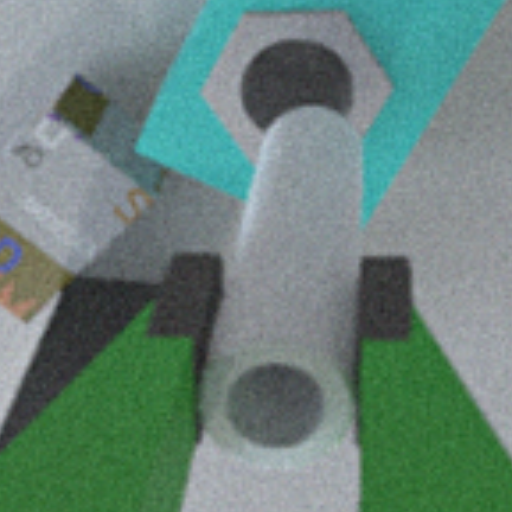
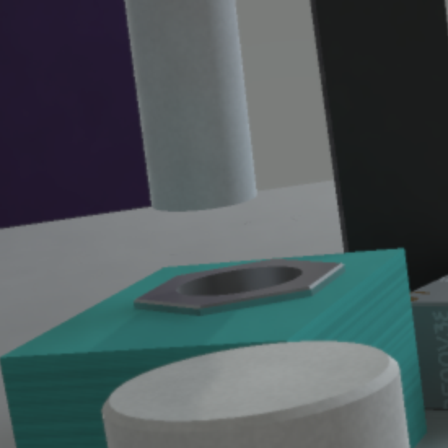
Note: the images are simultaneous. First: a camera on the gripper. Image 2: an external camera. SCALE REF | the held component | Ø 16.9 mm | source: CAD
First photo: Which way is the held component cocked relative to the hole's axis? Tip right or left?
Right

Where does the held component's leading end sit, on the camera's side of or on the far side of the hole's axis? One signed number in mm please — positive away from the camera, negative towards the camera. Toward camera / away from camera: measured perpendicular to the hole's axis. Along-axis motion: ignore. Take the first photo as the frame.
5

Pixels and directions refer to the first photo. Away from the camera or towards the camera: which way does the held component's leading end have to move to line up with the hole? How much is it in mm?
5 mm towards

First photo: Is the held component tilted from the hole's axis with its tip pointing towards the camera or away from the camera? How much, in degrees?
3° away

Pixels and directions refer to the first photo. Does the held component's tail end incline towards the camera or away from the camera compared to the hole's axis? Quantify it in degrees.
3° towards
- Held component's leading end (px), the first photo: x=312, y=153
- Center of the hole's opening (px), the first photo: x=297, y=91
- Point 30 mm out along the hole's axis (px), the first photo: x=287, y=176
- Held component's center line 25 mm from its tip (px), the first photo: x=301, y=229
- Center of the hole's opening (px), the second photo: x=239, y=280
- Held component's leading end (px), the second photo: x=204, y=200
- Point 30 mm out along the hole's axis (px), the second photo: x=210, y=91
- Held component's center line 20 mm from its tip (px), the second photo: x=189, y=74
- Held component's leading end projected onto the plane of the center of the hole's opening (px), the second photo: x=216, y=278
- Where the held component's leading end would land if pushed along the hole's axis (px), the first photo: x=315, y=119
